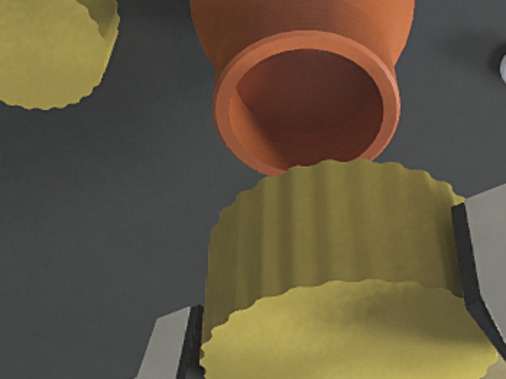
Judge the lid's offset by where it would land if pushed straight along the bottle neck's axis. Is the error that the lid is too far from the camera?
Yes
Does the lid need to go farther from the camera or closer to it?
Closer to the camera, by 1.3 mm.
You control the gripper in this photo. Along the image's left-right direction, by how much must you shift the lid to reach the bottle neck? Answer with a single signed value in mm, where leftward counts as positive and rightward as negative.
+5.7 mm
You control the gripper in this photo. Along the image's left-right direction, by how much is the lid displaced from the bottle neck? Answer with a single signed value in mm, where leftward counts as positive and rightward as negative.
-5.7 mm
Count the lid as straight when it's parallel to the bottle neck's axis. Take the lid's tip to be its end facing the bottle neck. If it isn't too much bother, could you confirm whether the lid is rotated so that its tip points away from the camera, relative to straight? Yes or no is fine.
No
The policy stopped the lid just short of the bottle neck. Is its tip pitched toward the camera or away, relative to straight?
Its tip is pitched toward the camera.
